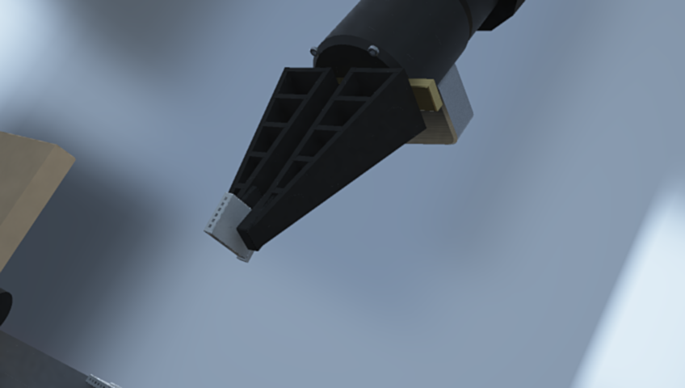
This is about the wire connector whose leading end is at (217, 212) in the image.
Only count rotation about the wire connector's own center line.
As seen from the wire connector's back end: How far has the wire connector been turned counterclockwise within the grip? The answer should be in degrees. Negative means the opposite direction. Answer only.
7
